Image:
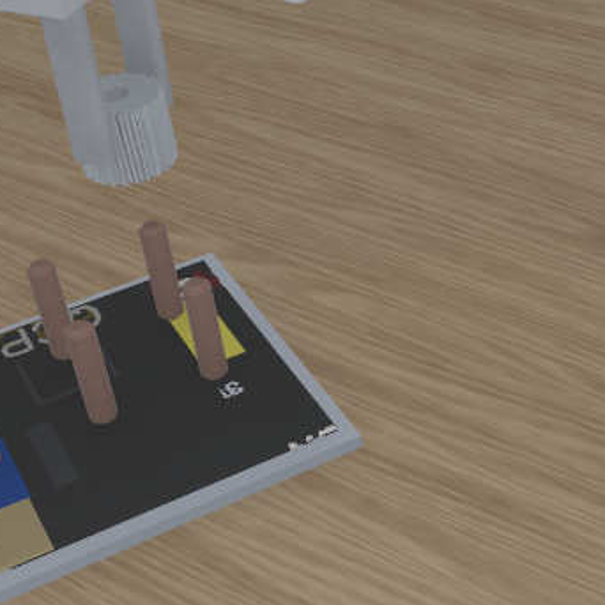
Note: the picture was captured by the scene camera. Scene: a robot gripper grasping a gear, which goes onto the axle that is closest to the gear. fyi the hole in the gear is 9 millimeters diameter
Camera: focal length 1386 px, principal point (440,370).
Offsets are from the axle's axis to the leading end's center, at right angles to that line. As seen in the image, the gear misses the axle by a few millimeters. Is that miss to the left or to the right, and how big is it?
To the left, 1.4 mm
